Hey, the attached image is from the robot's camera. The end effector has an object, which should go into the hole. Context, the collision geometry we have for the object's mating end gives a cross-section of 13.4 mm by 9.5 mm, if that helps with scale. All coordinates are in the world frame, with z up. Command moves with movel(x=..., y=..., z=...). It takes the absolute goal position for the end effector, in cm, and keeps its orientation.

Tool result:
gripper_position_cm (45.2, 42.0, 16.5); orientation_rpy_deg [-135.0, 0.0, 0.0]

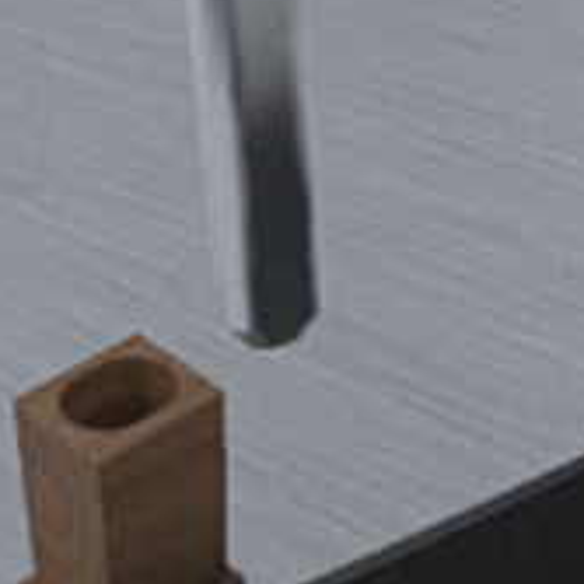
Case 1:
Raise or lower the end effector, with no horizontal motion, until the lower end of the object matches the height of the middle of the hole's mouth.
movel(x=45.2, y=42.0, z=14.8)

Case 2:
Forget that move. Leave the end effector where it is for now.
movel(x=45.2, y=42.0, z=16.5)
